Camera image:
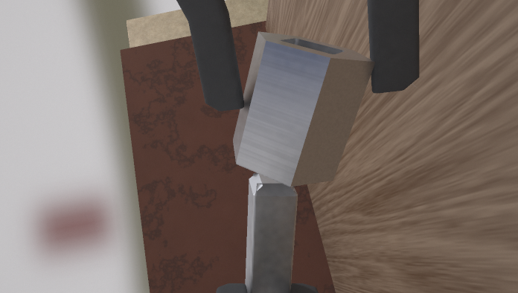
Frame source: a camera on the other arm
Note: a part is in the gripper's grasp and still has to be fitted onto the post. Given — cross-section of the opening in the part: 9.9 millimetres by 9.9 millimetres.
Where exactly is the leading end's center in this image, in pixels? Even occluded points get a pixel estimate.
(279, 160)
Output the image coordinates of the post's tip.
(272, 178)
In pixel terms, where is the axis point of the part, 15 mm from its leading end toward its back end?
(300, 90)
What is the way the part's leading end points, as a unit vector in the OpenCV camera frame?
[-0.19, 0.91, 0.37]
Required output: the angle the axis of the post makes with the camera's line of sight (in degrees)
66.8
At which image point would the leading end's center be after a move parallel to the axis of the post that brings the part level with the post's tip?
(278, 187)
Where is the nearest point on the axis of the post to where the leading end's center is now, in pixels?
(274, 152)
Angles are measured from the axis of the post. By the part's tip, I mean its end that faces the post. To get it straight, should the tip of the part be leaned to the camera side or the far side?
Lean it 3.3° to the camera side.
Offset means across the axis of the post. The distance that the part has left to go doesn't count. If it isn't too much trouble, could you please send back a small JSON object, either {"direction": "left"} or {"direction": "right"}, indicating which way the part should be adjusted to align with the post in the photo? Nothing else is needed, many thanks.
{"direction": "left"}
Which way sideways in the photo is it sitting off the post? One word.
right
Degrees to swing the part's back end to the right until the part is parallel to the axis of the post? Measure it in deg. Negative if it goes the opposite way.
-11.6
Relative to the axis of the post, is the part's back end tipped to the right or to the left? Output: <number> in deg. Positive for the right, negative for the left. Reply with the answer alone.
11.6
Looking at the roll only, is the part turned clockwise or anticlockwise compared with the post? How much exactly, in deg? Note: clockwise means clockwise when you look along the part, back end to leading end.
30.2° clockwise
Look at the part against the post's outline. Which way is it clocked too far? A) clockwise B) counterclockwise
A
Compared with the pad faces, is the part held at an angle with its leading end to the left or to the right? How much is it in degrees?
21.7° left
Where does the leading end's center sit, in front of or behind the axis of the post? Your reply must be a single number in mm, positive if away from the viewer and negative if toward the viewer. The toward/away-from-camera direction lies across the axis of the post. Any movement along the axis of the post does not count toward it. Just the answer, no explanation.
-4
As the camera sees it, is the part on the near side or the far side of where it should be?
the near side
